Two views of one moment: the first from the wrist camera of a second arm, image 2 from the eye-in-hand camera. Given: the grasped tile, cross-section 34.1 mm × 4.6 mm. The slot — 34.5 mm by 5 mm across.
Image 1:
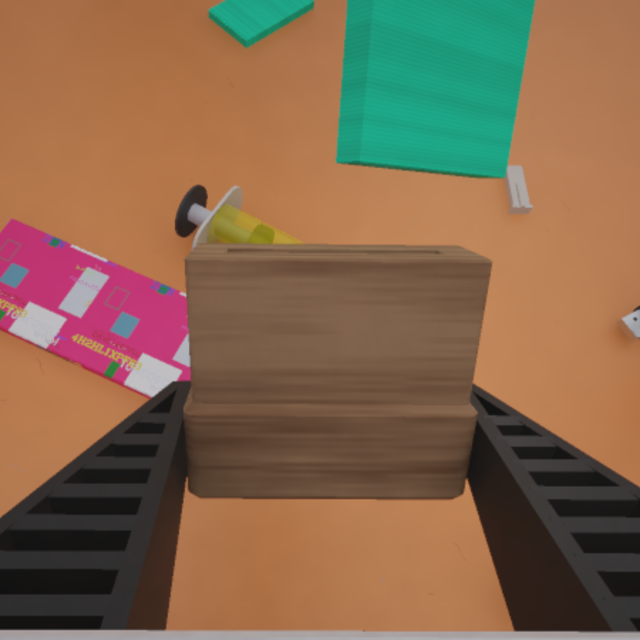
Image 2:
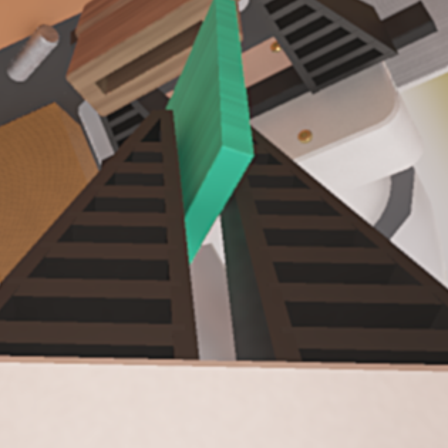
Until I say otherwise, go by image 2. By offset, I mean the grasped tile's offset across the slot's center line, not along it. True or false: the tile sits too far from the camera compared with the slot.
False
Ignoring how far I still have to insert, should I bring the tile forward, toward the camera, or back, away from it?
I should bring it back.
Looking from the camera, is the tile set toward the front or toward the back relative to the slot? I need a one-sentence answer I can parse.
It is set toward the front.
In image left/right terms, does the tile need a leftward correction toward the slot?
Yes
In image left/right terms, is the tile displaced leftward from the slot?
No
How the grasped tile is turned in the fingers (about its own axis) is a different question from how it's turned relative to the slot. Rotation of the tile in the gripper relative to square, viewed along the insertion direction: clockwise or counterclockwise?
Clockwise
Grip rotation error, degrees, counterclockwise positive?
-17.2°
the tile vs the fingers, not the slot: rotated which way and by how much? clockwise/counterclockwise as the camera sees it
clockwise, 17.2°
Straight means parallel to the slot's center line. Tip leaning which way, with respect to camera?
Away from the camera.
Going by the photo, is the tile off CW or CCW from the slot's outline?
It's off 36.4° CCW.
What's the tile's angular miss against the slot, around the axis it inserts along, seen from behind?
36.4 degrees counterclockwise
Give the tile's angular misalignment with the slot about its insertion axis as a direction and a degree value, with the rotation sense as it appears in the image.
anticlockwise 36.4 deg
